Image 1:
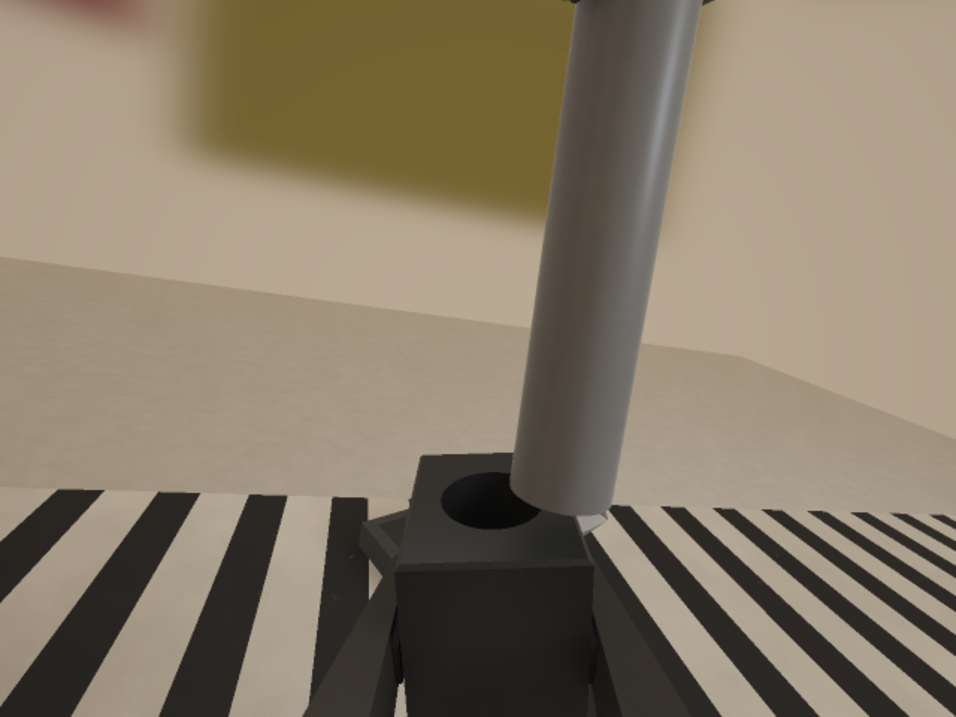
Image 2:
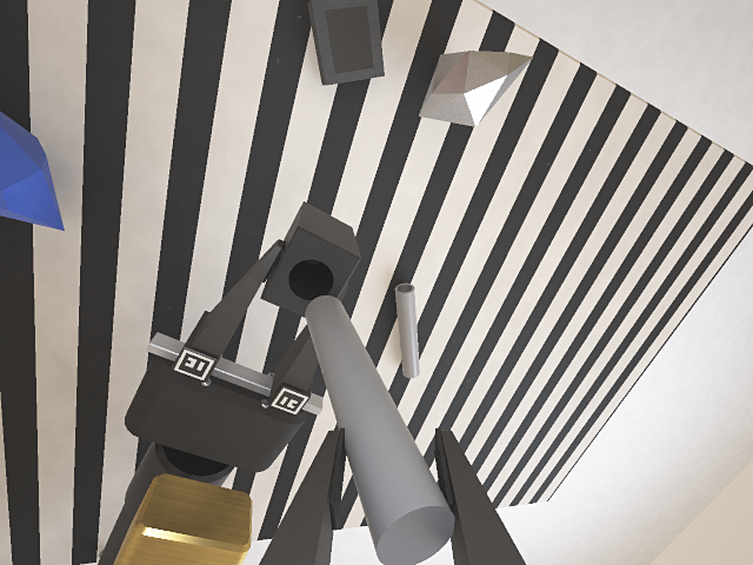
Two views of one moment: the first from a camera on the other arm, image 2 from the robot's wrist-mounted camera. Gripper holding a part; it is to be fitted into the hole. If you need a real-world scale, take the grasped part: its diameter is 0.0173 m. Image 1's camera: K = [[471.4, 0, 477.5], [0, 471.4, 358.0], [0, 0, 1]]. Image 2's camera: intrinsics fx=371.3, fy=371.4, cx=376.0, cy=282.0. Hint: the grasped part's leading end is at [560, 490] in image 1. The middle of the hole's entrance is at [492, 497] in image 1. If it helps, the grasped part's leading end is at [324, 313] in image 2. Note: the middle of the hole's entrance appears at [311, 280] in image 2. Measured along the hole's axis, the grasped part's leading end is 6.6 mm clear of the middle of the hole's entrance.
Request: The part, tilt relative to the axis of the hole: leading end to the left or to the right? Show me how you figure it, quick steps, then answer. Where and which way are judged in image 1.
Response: Leading end at [560, 490]
50 mm back along its center line: [608, 184]
If it were straight, that would be at [567, 177]
The difference has a component of 46.1 px to the right
At about 6.93 px/mm, that's 46.1 / 6.93 = 6.7 mm
Its tail end leans asin(6.7 / 50) = 8° that way, so its leading end points to the left
So: Left
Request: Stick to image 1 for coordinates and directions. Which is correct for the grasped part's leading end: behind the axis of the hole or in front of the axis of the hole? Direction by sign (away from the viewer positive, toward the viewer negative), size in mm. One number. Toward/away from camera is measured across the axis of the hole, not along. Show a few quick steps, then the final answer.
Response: Image 1: leading end at [560, 490], hole at [492, 497]
Image 2: leading end at [324, 313], hole at [311, 280]
Let g be the gap along the axis, d the offset away from image 1's camera, and s the offset to the right in image 1
s ≈ 12.2 mm
In image 1 it looks 1.1 mm out along the axis: 0.85 g + 0.53 d - 0.04 s = 1.1
In image 2 it looks 14.2 mm out along the axis: 0.39 g - 0.8 d + 0.46 s = 14.2
Solving: g = 6.6 mm, d = -7.5 mm
So: -7.5
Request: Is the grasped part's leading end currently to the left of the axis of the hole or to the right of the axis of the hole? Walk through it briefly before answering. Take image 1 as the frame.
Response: Leading end at [560, 490], hole at [492, 497]
Gap along the axis ≈ 6.6 mm
Pushed straight in, it lands at [559, 523]
Its miss has a component of 66.8 px to the right
Scale that way ≈ 5.49 px/mm
Offset = 66.8 / 5.49 = 12.2 mm
So: Right
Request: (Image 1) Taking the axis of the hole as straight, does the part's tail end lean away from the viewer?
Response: Yes
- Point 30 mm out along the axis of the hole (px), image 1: [489, 346]
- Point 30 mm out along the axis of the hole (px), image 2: [309, 311]
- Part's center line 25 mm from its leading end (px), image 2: [336, 341]
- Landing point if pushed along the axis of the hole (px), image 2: [324, 306]
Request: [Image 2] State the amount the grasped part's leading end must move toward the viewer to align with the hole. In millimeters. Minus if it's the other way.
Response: 12.9
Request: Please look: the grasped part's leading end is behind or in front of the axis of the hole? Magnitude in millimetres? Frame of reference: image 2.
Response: Behind, 12.9 mm
